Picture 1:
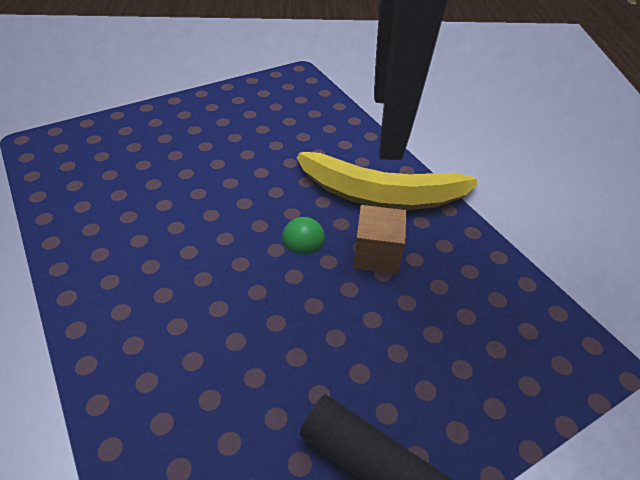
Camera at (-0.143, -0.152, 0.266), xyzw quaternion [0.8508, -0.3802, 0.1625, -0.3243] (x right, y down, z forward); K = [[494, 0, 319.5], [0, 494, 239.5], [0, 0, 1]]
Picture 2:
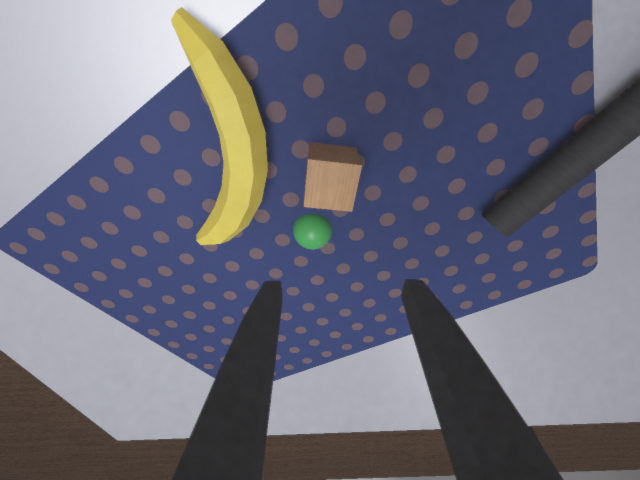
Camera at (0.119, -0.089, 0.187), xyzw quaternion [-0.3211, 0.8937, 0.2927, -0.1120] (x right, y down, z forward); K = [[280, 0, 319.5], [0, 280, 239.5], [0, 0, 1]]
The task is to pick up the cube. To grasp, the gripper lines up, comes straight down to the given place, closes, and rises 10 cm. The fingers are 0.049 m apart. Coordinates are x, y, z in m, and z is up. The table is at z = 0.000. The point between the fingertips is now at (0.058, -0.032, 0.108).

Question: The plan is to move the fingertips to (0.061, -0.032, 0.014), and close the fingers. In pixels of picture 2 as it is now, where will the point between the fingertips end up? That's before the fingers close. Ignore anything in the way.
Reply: (328, 182)

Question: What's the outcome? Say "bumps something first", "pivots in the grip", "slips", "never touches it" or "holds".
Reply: holds

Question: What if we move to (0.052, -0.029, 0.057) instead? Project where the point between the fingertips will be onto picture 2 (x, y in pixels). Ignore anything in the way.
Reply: (340, 228)

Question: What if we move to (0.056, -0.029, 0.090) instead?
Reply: (338, 263)

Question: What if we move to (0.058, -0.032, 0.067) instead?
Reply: (336, 230)

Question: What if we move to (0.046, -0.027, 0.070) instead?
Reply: (347, 250)
